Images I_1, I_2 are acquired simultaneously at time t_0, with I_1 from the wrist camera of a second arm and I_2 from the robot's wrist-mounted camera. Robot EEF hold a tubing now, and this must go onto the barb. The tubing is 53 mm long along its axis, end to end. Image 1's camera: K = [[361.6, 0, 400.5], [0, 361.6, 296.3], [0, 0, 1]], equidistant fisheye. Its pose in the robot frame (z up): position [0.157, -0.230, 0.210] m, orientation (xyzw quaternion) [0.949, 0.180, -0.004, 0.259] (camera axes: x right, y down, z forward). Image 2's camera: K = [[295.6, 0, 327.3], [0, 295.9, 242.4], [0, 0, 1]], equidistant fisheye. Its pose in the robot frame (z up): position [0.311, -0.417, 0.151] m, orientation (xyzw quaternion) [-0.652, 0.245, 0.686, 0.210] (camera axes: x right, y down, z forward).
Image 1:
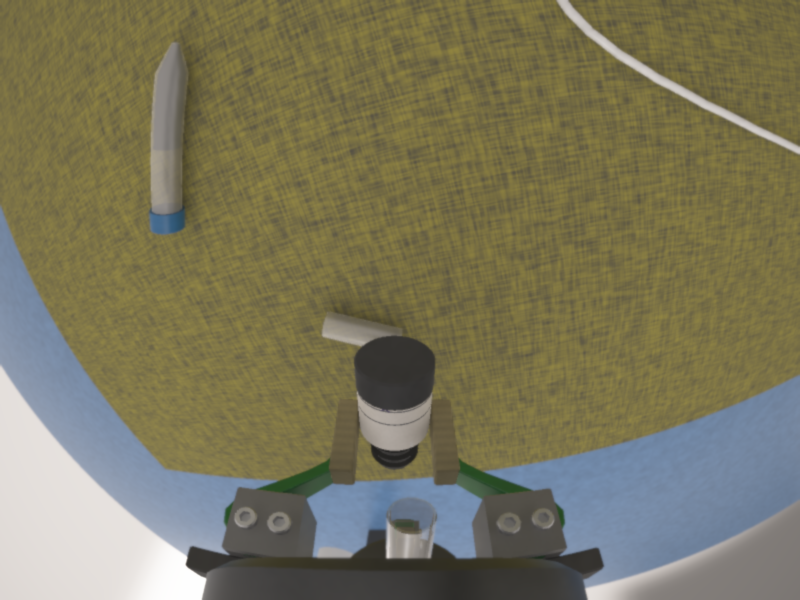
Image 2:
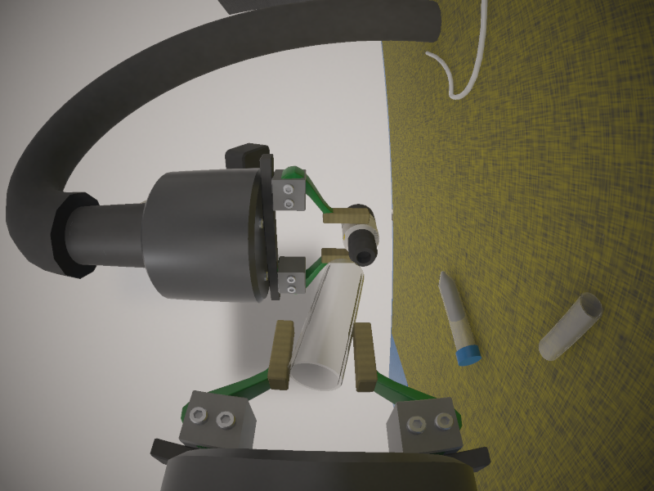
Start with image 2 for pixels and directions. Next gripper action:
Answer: Tilt the tubing's tail end 12° to the right, pivoting on its leading end. Move the tubing 1.0 cm to the right and 0.8 cm away from the viewer. Then slide it straight on.
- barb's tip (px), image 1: [394, 455]
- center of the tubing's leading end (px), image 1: [411, 514]
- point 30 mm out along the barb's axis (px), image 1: [394, 497]
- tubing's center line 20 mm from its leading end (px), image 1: [409, 544]
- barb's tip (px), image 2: [363, 257]
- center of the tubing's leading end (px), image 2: [344, 274]
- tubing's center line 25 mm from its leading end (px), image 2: [332, 315]
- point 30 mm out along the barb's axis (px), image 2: [369, 297]
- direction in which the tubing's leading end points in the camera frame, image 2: [0.22, -0.54, 0.81]
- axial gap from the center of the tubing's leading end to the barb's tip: 2.3 cm
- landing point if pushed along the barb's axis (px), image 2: [342, 246]
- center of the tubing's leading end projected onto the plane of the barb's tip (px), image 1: [414, 483]
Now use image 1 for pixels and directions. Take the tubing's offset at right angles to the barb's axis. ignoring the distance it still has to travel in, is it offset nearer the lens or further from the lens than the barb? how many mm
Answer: nearer the lens, 11 mm
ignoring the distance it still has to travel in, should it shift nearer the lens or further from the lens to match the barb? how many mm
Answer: further from the lens, 11 mm
